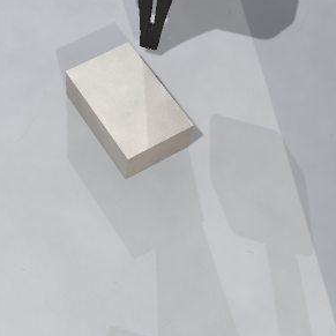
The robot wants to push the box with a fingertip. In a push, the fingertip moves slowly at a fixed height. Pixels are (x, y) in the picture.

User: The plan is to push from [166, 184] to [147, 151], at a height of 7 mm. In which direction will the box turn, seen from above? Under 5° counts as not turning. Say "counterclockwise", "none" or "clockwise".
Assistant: none
